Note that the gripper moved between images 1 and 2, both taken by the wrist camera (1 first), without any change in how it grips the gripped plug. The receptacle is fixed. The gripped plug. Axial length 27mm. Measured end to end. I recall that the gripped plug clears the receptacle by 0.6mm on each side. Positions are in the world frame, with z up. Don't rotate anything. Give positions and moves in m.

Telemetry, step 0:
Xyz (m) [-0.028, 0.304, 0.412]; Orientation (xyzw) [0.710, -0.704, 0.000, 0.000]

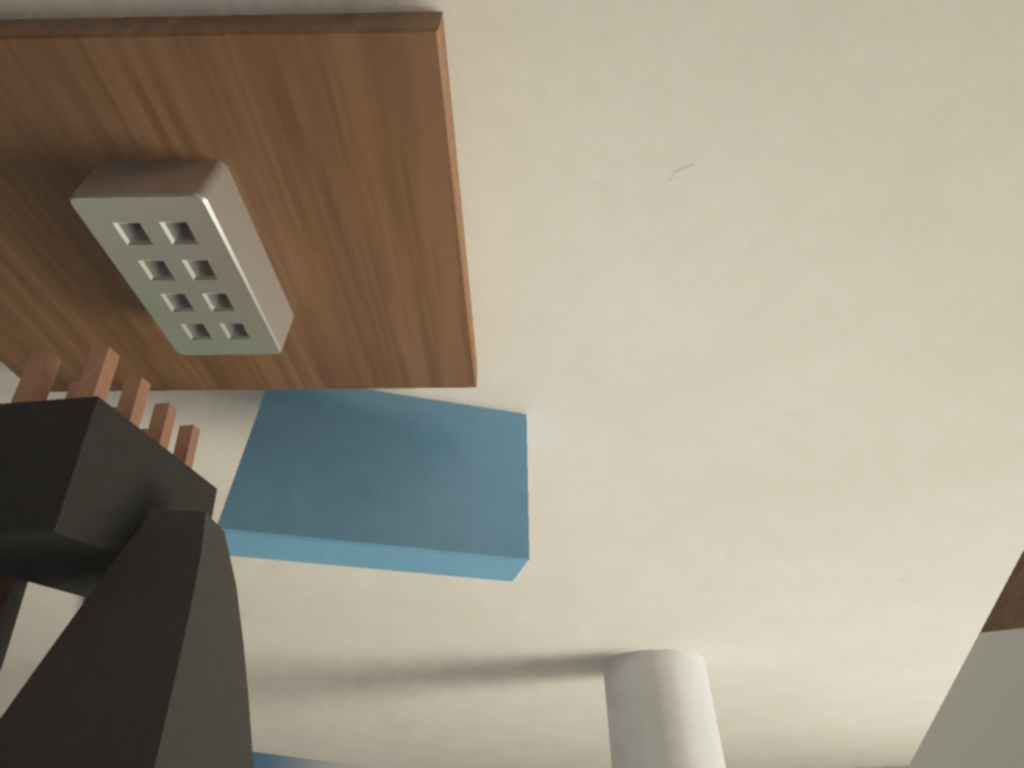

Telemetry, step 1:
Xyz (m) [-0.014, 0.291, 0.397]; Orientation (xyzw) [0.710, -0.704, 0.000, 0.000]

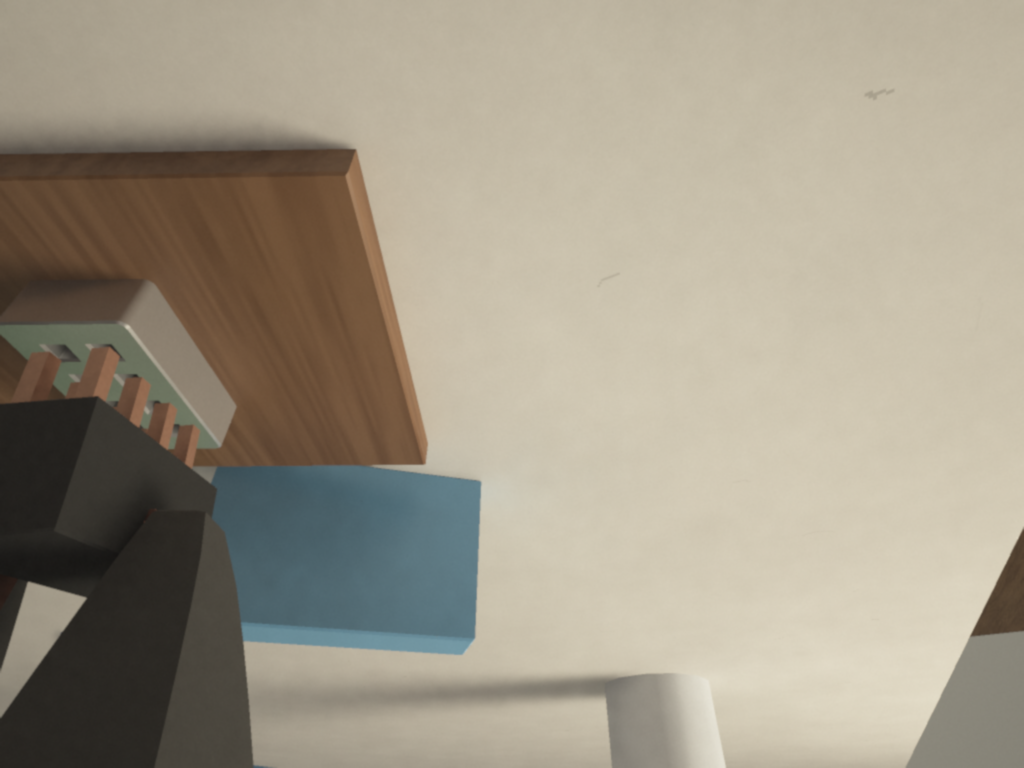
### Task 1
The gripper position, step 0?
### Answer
[-0.028, 0.304, 0.412]
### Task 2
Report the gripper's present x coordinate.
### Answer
-0.014
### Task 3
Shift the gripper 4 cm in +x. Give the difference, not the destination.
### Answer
[0.040, 0.000, 0.000]
